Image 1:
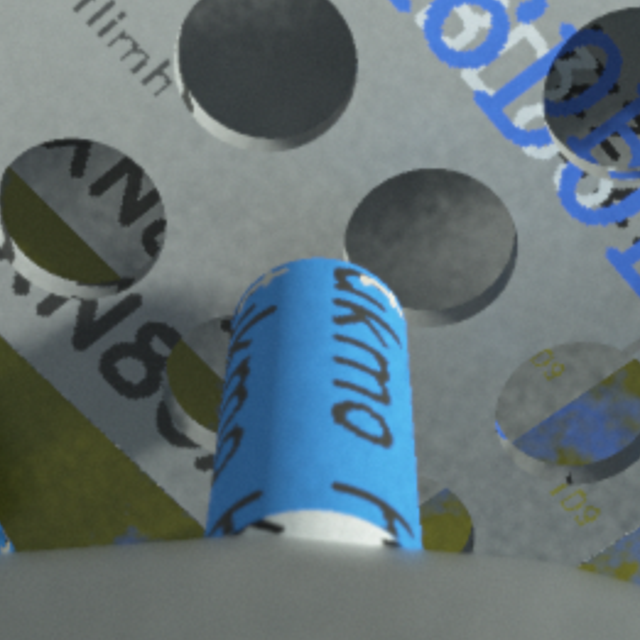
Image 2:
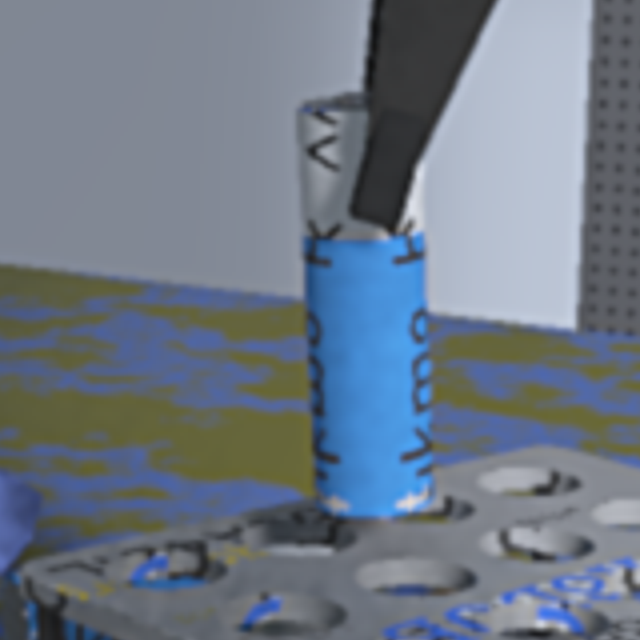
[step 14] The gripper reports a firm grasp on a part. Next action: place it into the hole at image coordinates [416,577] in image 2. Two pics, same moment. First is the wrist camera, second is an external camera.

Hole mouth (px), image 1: (430, 249)
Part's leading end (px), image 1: (318, 333)
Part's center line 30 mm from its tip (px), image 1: (314, 481)
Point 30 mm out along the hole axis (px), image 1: (440, 364)
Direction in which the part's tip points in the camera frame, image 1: [0.01, -0.50, 0.86]
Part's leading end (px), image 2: (374, 501)
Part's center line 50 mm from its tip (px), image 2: (362, 221)
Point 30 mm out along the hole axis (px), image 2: (421, 409)
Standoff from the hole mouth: 9.8 mm
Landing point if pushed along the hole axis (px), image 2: (373, 553)
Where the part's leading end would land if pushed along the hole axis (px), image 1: (320, 298)
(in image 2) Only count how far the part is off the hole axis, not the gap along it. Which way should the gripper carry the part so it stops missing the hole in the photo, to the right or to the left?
It should carry it to the right.
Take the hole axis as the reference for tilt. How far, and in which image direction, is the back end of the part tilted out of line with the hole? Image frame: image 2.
4° to the left
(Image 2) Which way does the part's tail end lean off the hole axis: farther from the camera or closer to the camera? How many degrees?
Closer, 1°
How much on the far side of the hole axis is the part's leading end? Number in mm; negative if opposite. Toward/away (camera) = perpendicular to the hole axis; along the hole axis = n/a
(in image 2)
+13.1
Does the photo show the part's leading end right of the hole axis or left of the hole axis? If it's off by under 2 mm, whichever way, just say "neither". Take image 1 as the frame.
Left
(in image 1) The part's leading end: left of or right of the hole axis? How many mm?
Left, 13.7 mm
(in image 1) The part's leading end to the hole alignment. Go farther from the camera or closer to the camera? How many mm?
Closer, 6.5 mm
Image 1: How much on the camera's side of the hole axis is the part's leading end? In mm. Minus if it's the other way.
-6.5
